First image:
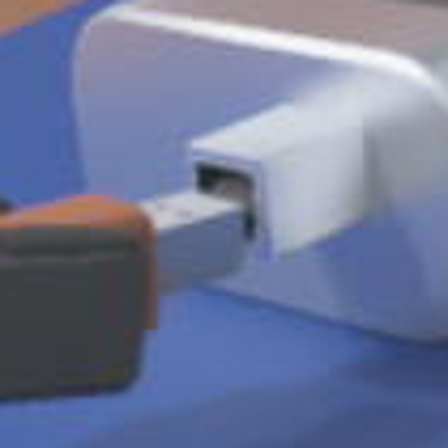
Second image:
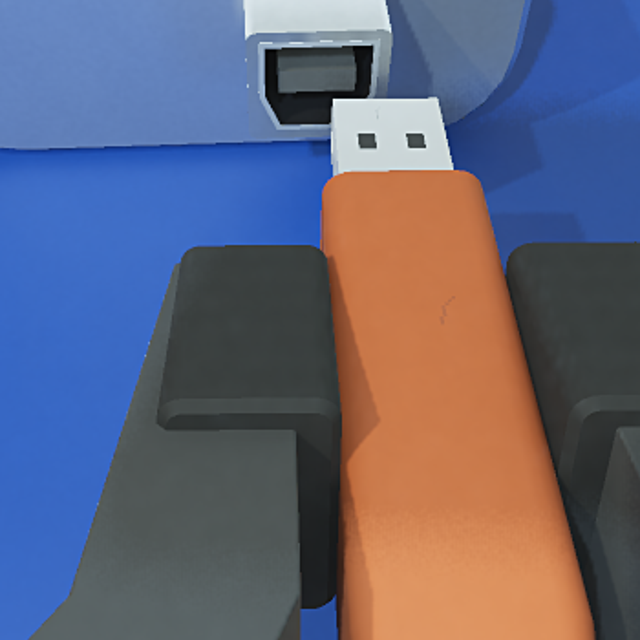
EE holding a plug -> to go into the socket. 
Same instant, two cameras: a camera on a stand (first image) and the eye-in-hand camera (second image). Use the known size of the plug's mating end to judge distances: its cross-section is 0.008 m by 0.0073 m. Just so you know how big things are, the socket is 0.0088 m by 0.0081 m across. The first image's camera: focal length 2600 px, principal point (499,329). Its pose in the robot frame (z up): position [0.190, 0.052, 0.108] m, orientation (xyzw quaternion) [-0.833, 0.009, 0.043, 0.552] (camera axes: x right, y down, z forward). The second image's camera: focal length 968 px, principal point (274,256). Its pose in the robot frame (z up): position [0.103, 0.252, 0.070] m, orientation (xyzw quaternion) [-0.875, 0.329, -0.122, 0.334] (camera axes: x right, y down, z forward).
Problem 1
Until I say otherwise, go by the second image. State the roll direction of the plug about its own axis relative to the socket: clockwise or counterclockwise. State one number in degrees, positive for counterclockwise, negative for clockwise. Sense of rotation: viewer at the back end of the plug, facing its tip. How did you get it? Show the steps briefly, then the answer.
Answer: Across its tip, its midline runs from (331,136) to (432,135)
Matched to the socket, that would run from (331,136) to (432,135)
So it's rolled about 0°
=> 0
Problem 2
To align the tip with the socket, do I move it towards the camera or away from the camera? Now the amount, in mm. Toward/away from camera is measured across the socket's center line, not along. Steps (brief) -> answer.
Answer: The second image: tip at (381,135), socket at (317,86)
The first image: tip at (219,233), socket at (228,203)
Let g be the gap along the axis, d the offset away from the second image's camera, and s the offset to the right in the second image
s ≈ 4.5 mm
In the second image it looks 4.4 mm out along the axis: 0.63 g + 0.78 d - 0.03 s = 4.4
In the first image it looks 2.4 mm across the axis (down is positive): 0.96 d + 0.27 s = 2.4
Solving: g = 5.7 mm, d = 1.2 mm
=> towards, 1.2 mm
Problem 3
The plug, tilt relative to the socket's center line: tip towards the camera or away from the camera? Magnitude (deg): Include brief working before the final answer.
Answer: Tip at (381,135)
30 mm back along its center line: (426,448)
If it were straight, that would be at (440,475)
The difference has a component of 26.0 px towards the camera
At about 8.61 px/mm, that's 26.0 / 8.61 = 3.0 mm
Its back end leans asin(3.0 / 30) = 6° that way, so its tip points away from the camera
=> away, 6 deg
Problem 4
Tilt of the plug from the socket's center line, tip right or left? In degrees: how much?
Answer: right, 1 deg
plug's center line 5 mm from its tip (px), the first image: (180,244)
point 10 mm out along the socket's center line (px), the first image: (155,234)
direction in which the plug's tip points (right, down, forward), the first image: [0.68, -0.25, 0.69]
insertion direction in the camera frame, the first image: [0.65, -0.34, 0.68]
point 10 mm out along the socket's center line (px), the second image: (327,169)
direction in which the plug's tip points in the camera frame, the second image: [0.00, -0.68, 0.73]
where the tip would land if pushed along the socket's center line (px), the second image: (373,89)
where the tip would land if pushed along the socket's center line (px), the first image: (261,215)
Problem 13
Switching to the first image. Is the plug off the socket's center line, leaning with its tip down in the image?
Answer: yes
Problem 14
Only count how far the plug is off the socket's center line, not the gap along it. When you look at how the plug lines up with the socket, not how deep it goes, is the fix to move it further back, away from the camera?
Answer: Yes
